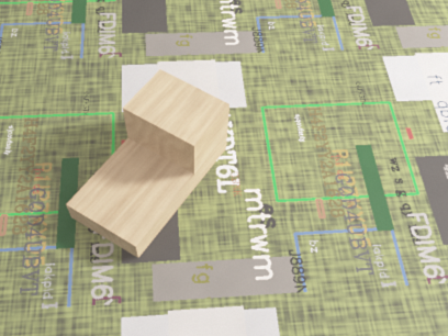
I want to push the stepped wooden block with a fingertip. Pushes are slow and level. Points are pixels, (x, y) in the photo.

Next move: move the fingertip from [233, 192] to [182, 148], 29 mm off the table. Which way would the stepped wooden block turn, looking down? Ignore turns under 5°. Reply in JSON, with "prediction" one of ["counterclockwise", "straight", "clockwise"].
{"prediction": "counterclockwise"}
